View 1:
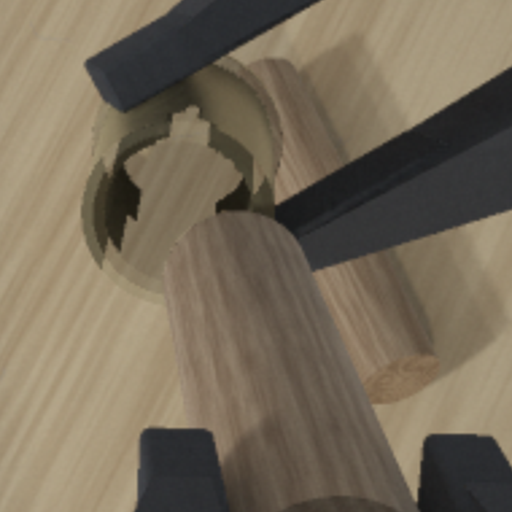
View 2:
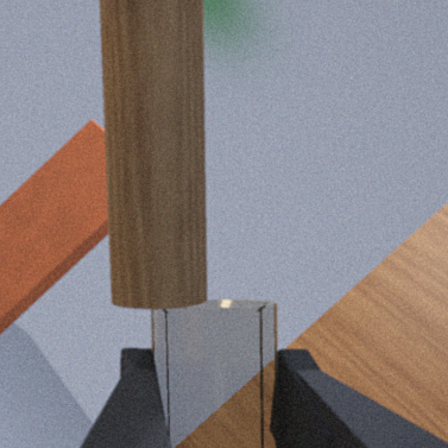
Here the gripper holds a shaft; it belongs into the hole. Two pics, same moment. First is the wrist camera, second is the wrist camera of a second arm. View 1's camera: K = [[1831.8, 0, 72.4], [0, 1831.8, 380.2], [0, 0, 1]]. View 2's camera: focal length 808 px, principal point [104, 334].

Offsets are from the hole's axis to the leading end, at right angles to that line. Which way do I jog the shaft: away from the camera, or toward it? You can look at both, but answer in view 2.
away
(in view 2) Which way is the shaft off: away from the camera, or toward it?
toward
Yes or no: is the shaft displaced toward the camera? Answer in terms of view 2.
Yes
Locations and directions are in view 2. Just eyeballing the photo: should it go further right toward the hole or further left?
It should go further right.
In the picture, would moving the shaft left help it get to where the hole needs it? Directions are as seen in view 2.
No
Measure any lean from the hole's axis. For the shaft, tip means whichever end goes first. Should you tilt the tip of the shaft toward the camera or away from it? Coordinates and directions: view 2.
toward
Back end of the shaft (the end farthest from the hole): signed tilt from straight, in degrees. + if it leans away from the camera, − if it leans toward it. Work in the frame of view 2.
-6°
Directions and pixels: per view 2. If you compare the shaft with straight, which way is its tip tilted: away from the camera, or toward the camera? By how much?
Away from the camera, 6 degrees
